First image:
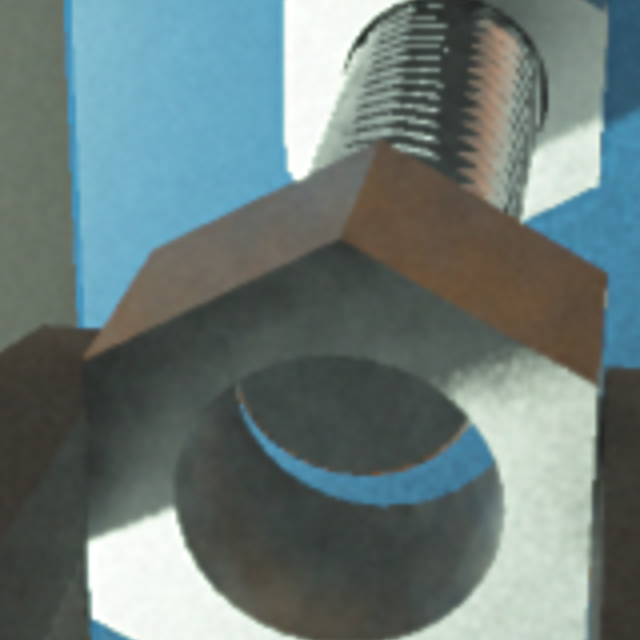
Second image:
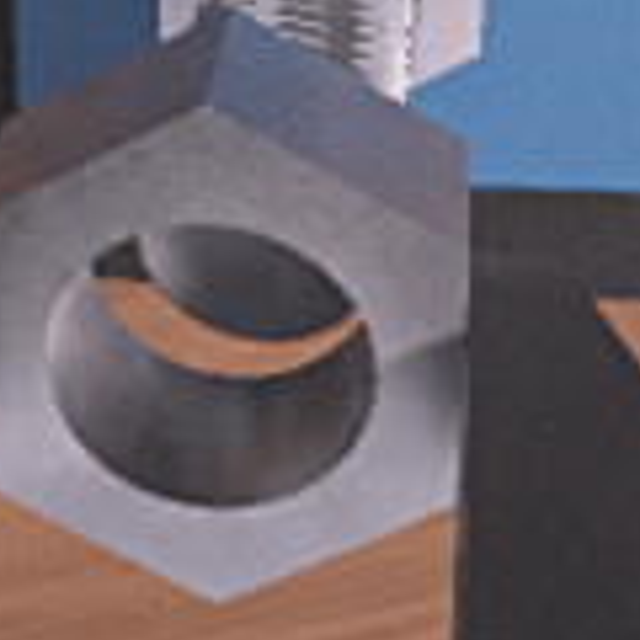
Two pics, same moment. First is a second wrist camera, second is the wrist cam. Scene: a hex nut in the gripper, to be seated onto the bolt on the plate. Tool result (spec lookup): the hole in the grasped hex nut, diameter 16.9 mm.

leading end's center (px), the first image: [380, 376]
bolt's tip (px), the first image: [358, 364]
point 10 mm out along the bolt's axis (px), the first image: [330, 452]
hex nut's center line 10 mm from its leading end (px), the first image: [351, 467]
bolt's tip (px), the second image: [264, 231]
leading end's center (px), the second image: [234, 248]
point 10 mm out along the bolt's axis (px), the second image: [246, 317]
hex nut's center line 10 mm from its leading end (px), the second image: [217, 336]
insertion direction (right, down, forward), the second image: [-0.04, -0.30, 0.95]
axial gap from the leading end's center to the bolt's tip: 0.0018 m
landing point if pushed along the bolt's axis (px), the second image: [237, 233]
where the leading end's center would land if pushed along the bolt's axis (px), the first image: [384, 361]
